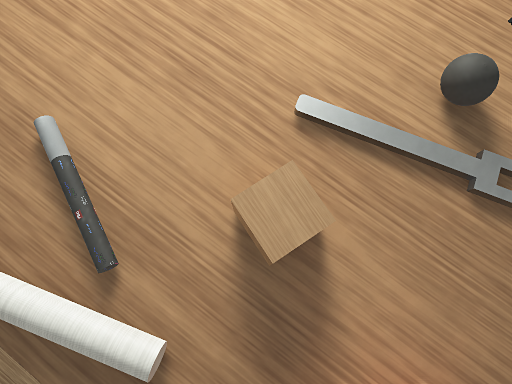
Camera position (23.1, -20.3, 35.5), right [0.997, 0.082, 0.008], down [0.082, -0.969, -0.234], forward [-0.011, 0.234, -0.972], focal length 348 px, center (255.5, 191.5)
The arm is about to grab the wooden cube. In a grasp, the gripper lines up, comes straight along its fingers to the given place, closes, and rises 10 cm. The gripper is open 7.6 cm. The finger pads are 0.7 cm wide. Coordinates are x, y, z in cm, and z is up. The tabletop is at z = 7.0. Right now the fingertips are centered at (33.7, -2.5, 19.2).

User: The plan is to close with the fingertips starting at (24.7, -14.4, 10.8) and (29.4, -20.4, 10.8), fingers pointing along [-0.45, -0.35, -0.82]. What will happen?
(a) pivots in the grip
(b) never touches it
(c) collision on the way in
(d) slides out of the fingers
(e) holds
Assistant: c

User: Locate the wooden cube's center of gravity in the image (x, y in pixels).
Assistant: (280, 216)
